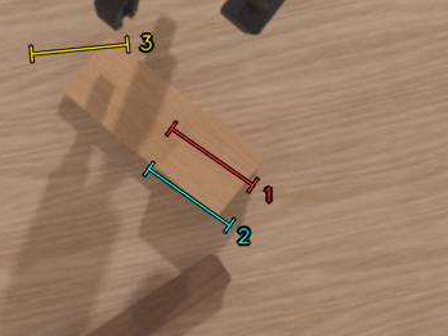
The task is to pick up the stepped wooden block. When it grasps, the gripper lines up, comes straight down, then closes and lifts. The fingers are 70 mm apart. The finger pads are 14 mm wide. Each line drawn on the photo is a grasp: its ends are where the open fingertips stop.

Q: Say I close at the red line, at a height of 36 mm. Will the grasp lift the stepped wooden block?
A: Yes
